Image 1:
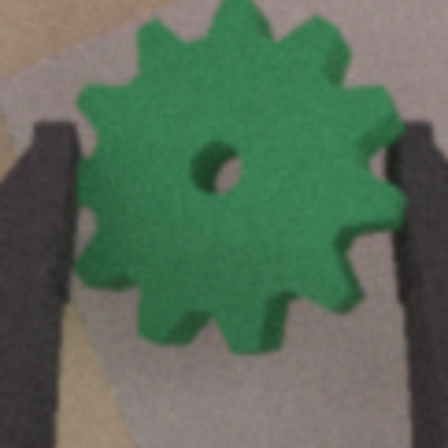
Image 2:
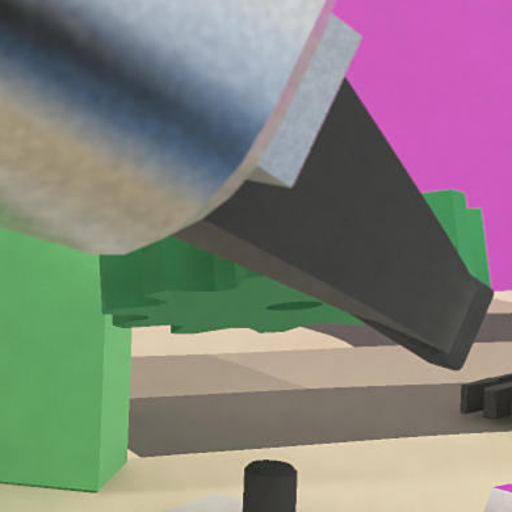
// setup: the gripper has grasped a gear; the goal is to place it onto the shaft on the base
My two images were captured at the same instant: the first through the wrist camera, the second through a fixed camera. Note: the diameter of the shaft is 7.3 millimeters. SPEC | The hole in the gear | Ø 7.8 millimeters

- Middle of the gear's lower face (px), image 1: (240, 182)
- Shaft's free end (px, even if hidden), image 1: (235, 207)
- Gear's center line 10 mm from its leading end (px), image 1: (217, 169)
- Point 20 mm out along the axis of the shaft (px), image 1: (230, 195)
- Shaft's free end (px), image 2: (271, 465)
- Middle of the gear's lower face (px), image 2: (294, 306)
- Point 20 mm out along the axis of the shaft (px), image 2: (277, 319)
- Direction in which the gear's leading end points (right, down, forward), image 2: [0.06, 0.96, -0.27]
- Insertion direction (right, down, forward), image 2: [-0.04, 1.00, 0.02]
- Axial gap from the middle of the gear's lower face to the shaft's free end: 22.1 mm
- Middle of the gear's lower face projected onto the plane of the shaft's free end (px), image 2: (287, 466)
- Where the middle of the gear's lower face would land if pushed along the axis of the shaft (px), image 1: (244, 198)
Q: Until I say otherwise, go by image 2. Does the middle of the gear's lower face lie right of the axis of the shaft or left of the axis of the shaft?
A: Right
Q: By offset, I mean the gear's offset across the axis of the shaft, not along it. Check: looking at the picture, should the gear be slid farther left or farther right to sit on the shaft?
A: Farther left
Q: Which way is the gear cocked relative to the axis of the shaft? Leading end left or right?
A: Right
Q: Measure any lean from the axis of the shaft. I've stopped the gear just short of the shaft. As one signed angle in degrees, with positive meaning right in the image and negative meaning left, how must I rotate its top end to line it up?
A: 7°
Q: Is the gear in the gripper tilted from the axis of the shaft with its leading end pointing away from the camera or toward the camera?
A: Toward
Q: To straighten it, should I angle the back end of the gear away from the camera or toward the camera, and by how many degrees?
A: Toward the camera, 16 degrees
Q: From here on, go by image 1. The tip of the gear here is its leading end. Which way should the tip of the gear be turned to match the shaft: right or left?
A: Left
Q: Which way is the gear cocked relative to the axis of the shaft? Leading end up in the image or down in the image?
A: Down
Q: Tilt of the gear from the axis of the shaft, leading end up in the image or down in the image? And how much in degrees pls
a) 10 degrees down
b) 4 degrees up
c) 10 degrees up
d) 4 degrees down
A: d
